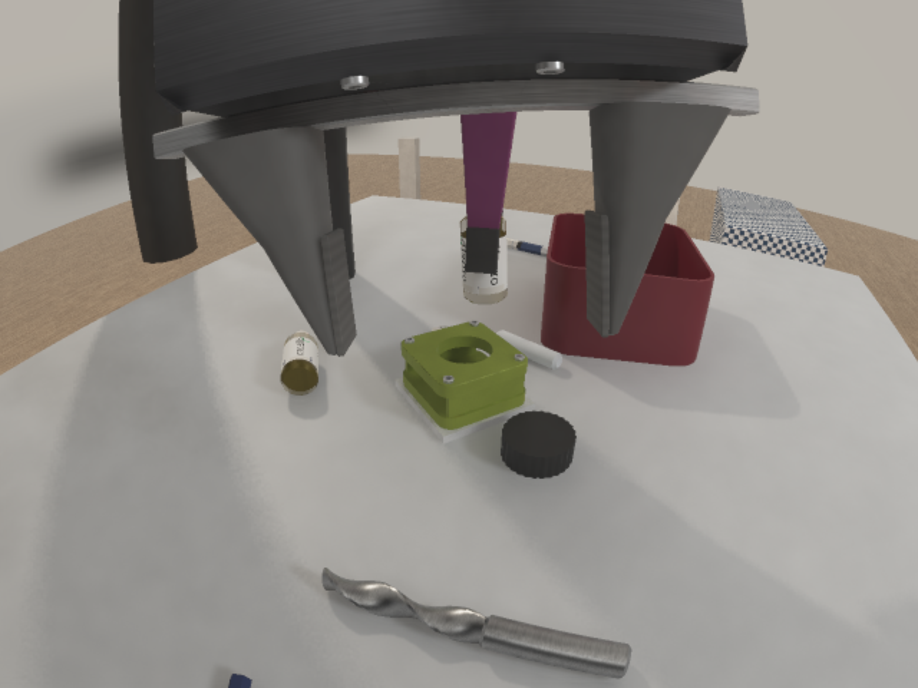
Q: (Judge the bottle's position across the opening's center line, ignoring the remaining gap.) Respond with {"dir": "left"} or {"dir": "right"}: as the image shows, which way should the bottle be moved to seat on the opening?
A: {"dir": "left"}
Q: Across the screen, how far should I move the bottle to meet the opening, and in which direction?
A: 10.6 mm to the left
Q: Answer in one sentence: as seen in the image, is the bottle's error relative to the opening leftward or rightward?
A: Its error is rightward.
